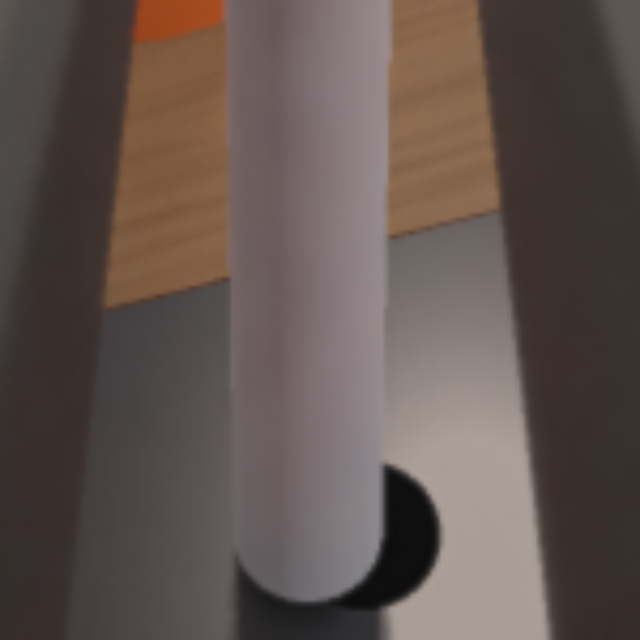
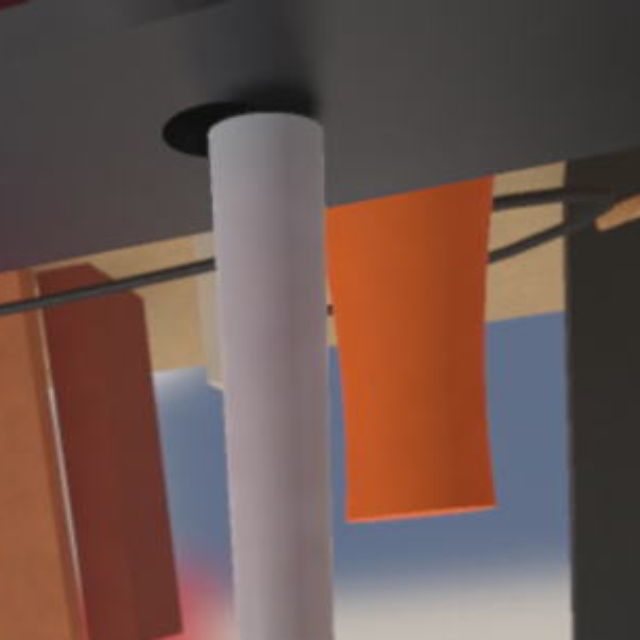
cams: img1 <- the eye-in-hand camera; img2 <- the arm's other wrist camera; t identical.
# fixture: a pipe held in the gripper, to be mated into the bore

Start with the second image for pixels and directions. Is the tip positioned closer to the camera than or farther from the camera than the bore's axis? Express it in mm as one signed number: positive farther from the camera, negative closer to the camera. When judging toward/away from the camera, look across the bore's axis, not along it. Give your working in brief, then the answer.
The second image: tip at (266, 134), bore at (221, 131)
The first image: tip at (307, 531), bore at (365, 532)
Let g be the gap along the axis, d the offset away from the second image's camera, and s the offset to the right in the second image
s ≈ 3.1 mm
In the second image it looks 0.4 mm out along the axis: 0.92 g + 0.38 d - 0.01 s = 0.4
In the first image it looks 0.3 mm out along the axis: 0.56 g + 0.83 d + 0.04 s = 0.3
Solving: g = 0.5 mm, d = -0.1 mm
Final answer: -0.1
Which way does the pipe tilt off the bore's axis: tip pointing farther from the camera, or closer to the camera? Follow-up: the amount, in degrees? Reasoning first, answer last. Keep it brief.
If it were straight, the pipe would be seen about 68° from end-on
It's seen about 73° from end-on
Its back end leans 73 - 68 = 5° farther from the camera, so its tip points closer to the camera
Final answer: closer, 5°
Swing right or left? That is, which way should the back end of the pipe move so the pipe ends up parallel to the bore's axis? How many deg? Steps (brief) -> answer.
Tip at (266, 134)
30 mm back along its center line: (283, 570)
If it were straight, that would be at (304, 571)
The difference has a component of 20.8 px left
At about 12.69 px/mm, that's 20.8 / 12.69 = 1.6 mm
Its back end leans asin(1.6 / 30) = 3° that way, so its tip points right
Final answer: right, 3°
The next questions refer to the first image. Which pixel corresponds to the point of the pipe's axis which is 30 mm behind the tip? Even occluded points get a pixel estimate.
(307, 73)
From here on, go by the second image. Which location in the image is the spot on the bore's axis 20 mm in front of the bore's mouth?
(250, 432)
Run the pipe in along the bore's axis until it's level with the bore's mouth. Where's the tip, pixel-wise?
(265, 125)
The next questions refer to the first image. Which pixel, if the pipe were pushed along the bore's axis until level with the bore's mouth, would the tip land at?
(308, 538)
